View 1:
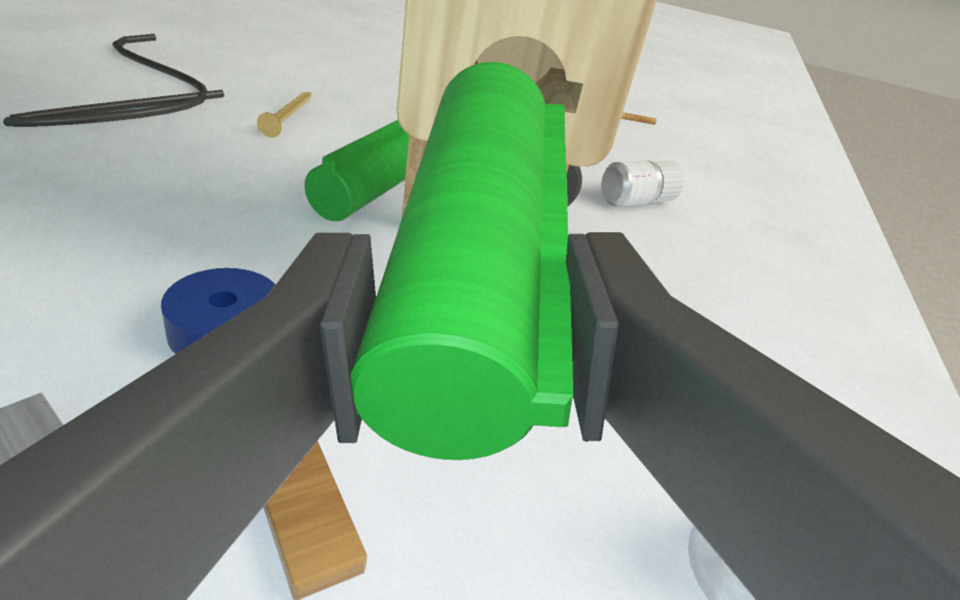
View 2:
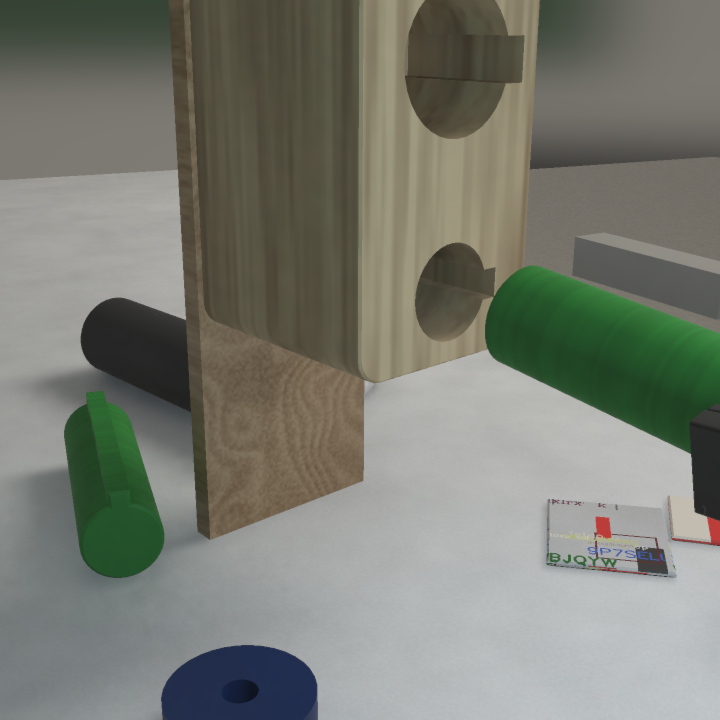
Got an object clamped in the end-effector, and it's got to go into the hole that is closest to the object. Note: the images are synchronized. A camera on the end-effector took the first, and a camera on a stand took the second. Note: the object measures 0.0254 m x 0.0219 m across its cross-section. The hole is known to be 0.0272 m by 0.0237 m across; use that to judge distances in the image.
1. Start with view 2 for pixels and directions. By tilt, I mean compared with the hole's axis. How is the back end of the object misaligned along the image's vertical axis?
Tilted down
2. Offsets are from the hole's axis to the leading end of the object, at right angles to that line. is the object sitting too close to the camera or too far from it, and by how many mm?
too close to the camera, 6.0 mm
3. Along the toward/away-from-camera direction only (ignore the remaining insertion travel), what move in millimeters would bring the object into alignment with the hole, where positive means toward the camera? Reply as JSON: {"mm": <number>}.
{"mm": -6.0}
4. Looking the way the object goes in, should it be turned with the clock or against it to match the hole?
With it
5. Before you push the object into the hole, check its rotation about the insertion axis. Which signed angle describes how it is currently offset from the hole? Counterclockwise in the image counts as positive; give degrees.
+9°
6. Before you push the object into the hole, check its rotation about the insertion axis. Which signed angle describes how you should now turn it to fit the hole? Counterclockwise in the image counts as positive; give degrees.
-9°
